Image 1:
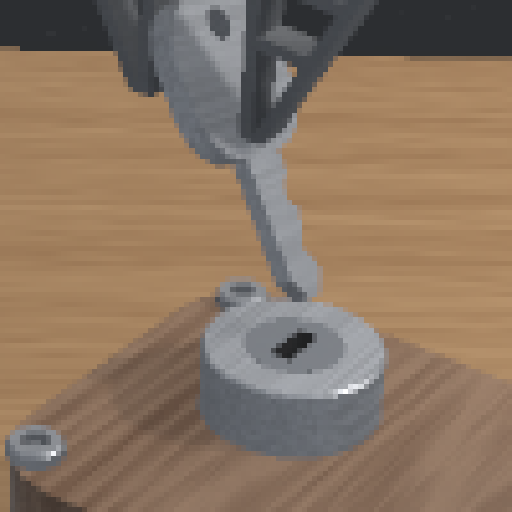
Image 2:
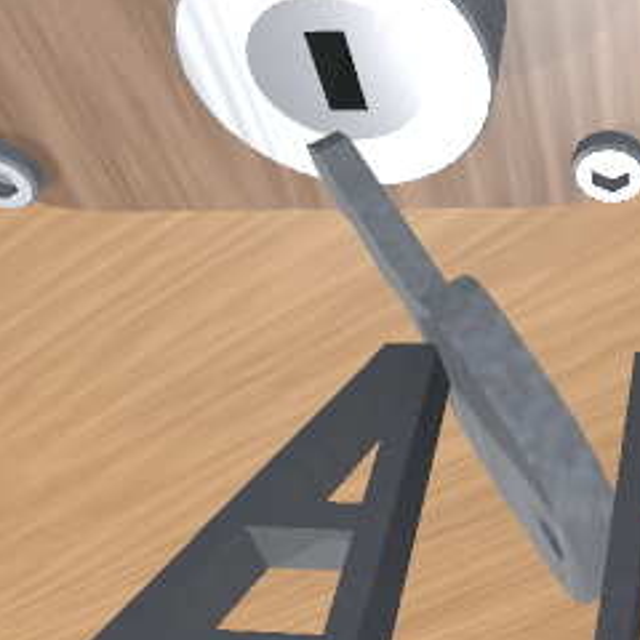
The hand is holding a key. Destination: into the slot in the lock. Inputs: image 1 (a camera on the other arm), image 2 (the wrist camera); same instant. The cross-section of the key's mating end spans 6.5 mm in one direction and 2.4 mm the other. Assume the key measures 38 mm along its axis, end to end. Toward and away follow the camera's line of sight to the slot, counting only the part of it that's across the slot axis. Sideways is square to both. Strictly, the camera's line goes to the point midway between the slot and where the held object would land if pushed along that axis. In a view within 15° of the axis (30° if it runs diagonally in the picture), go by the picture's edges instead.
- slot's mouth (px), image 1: (294, 345)
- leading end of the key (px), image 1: (307, 299)
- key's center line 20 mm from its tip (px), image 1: (249, 141)
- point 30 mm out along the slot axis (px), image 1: (309, 126)
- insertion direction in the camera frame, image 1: [-0.17, 0.79, 0.59]
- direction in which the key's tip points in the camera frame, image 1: [0.30, 0.92, 0.25]
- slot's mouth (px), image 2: (336, 71)
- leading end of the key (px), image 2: (325, 147)
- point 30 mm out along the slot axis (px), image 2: (253, 404)
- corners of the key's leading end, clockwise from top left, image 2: (305, 145), (337, 130), (344, 149), (313, 163)
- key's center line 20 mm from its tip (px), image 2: (461, 352)
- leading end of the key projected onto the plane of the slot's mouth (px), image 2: (339, 91)
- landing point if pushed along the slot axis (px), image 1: (304, 340)
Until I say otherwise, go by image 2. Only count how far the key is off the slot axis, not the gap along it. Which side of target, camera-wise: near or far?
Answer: Far.
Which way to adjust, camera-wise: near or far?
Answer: Near.
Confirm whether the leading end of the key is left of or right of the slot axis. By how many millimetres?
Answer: 0 mm
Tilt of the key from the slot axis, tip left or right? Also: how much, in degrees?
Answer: 34° left
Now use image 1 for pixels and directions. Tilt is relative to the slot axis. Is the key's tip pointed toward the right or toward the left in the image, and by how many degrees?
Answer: Toward the right, 24°
